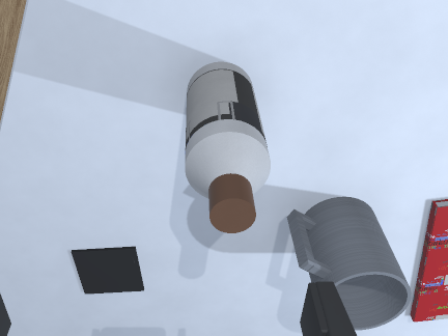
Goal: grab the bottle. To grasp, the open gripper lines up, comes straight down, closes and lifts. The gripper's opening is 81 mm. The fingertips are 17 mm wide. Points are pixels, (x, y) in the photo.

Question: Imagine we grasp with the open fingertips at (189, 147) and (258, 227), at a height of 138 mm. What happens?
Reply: It's held firmly, and lifts cleanly.
